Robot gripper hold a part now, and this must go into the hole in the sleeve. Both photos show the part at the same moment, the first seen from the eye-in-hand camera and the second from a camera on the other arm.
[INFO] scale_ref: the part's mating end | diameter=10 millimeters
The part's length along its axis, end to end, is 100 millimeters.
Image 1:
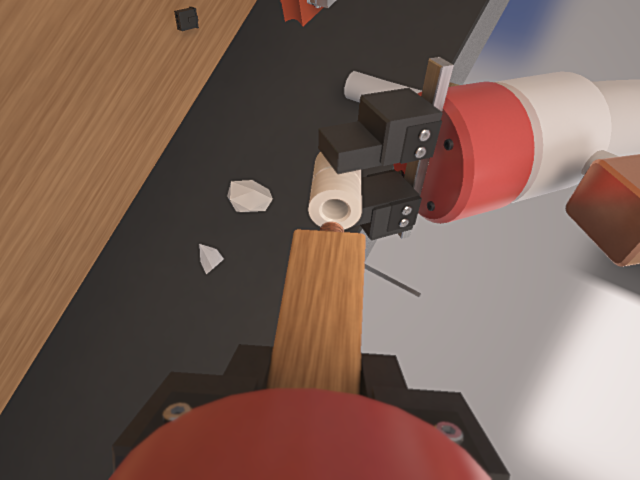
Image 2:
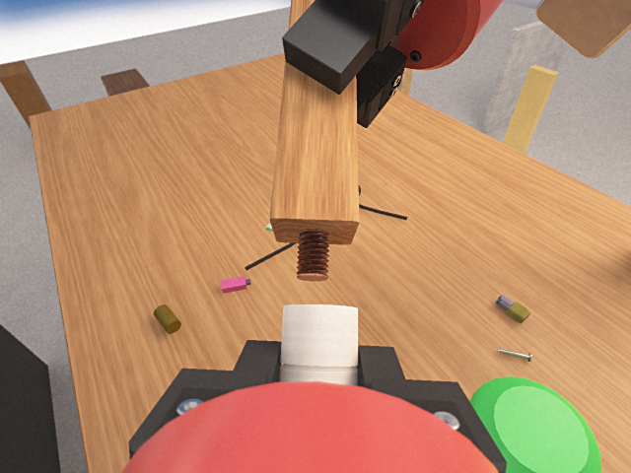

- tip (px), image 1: (331, 230)
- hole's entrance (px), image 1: (334, 211)
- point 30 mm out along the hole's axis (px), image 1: (331, 265)
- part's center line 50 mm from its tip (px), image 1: (320, 340)
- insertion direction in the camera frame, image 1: [0.07, -0.70, 0.71]
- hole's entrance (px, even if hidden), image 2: (320, 307)
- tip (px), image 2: (312, 278)
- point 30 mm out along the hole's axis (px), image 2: (323, 211)
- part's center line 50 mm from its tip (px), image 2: (317, 133)
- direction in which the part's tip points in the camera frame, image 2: [-0.04, 0.96, -0.29]
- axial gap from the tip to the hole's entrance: 9 mm
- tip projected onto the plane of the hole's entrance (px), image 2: (311, 307)
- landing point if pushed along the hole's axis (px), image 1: (332, 216)
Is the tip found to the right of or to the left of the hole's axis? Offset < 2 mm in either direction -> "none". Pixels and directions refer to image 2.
left
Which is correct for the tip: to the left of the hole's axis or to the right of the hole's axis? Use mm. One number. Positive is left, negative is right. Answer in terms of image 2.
3
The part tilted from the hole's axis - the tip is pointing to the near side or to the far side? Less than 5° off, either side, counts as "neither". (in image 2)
neither
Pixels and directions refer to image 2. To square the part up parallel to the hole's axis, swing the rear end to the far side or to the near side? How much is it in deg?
near side, 1°
